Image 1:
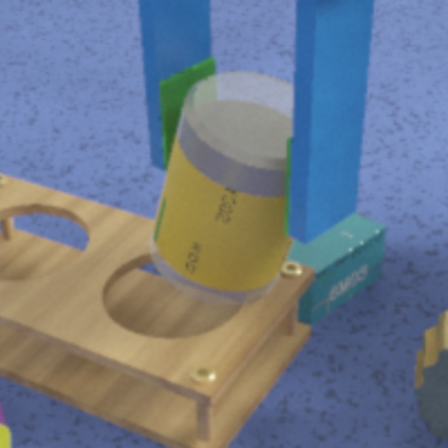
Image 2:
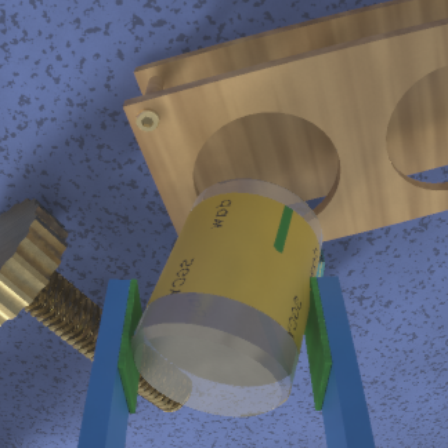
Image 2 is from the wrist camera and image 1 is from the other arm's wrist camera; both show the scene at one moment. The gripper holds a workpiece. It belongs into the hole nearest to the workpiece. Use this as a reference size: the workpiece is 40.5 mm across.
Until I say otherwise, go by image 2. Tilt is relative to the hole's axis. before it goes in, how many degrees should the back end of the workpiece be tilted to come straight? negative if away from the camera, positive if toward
+3°
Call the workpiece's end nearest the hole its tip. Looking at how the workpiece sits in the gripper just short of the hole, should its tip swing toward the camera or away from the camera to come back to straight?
Its tip should swing 3° away from the camera.
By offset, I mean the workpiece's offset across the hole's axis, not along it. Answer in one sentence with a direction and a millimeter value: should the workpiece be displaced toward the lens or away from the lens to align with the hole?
It should be displaced 13.5 mm toward the lens.
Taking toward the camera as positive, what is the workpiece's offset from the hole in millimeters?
-13.5 mm
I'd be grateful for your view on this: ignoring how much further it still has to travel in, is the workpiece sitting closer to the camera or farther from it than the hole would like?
farther
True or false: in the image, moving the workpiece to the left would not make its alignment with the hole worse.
False
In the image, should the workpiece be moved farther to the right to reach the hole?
Yes
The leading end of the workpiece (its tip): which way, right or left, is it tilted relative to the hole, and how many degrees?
Right, 16°
